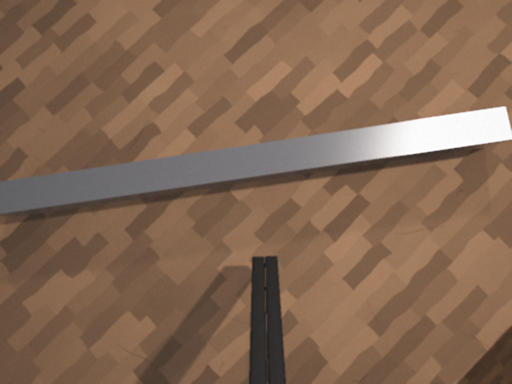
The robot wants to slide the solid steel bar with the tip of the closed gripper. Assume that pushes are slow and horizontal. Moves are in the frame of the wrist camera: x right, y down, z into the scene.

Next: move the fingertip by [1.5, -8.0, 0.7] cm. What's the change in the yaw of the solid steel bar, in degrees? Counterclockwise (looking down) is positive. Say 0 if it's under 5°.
14

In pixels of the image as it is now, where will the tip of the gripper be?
[292, 105]

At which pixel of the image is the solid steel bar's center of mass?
[245, 165]
